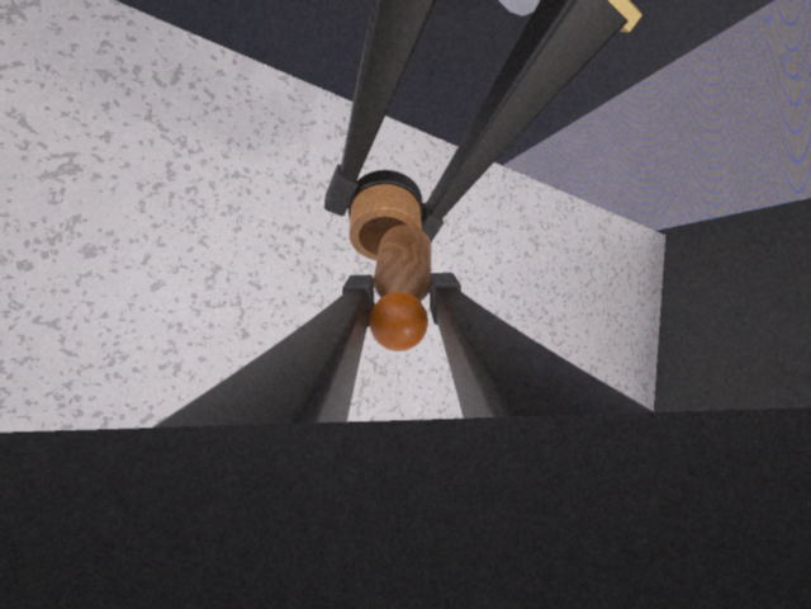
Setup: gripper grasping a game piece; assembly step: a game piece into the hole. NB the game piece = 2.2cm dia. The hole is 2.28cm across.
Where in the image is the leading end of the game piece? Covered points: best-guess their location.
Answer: (405, 247)
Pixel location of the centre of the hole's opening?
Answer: (385, 237)
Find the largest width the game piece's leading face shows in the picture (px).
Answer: 49
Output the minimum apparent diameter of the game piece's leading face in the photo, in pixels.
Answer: 41
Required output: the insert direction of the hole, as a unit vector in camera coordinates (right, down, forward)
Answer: [-0.03, -0.80, 0.60]
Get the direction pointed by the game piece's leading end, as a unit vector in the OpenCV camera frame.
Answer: [0.05, -0.68, 0.73]
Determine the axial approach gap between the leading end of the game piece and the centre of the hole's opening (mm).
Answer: 2.3
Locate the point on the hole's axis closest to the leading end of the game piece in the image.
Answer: (385, 241)
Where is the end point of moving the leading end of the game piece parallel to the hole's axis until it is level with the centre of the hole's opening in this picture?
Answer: (405, 243)
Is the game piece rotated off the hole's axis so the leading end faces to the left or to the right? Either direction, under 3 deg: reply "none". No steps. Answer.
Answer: Right
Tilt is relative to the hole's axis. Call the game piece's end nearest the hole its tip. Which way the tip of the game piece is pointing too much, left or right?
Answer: It points too much to the right.
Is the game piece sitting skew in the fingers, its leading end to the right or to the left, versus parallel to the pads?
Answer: Right
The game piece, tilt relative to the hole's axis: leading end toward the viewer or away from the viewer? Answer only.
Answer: Away
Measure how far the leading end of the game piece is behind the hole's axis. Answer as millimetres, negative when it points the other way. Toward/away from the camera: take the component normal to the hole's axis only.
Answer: 3.3
